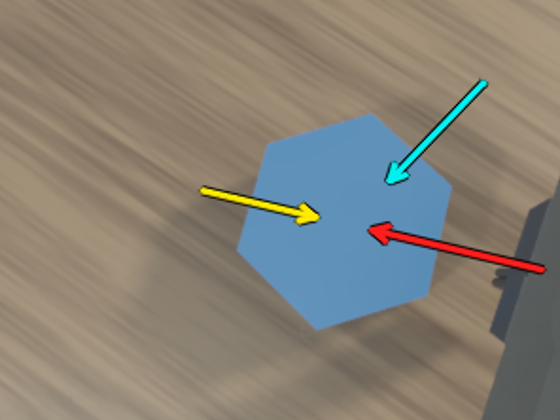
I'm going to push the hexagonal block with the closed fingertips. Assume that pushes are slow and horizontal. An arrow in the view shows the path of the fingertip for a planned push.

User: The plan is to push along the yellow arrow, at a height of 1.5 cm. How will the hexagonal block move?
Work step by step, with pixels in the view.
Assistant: The push goes from (203, 190) to (315, 217).
In the view, it goes mostly right.
The center of mass is at (350, 222).
The push's line passes through the center of mass.
Pushing right, through the center of mass, slides it with almost no turn.
Answer: It slides along with almost no turn.
